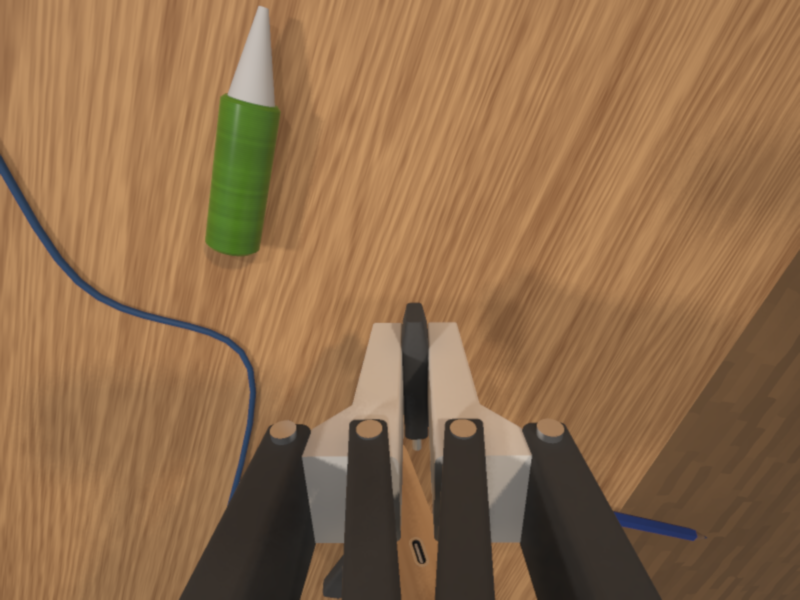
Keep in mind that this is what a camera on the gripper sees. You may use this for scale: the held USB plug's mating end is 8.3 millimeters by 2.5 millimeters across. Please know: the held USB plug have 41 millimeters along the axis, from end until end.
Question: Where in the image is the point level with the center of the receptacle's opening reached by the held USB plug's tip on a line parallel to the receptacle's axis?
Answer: (405, 544)
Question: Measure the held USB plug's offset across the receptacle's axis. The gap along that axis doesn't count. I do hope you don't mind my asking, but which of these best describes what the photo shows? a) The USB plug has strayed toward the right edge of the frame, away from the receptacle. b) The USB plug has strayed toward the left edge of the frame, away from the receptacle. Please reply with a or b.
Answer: b
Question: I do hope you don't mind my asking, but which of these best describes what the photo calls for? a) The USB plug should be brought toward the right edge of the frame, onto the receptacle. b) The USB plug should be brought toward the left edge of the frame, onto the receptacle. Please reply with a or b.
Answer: a
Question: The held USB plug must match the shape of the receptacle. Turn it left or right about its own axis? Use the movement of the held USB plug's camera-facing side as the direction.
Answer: Right
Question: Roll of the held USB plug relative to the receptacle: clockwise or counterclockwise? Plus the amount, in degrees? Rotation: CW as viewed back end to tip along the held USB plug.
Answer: Clockwise, 16°
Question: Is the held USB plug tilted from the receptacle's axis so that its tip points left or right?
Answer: Right
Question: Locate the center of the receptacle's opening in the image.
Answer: (418, 551)
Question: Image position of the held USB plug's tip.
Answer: (416, 440)
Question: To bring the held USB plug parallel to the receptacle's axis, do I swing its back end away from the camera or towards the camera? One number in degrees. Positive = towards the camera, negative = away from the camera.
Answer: -2
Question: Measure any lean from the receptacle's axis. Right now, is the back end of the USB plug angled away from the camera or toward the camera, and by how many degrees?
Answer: Toward the camera, 2 degrees
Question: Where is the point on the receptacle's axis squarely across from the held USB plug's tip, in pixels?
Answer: (432, 446)
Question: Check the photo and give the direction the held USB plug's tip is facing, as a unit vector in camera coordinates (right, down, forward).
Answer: [0.02, 0.88, 0.48]
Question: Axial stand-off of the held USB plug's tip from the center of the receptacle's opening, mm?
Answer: 42.9 mm
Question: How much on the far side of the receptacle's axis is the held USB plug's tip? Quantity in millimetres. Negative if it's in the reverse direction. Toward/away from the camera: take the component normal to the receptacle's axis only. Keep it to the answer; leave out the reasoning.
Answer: +1.7
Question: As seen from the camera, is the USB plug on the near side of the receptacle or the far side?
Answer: far
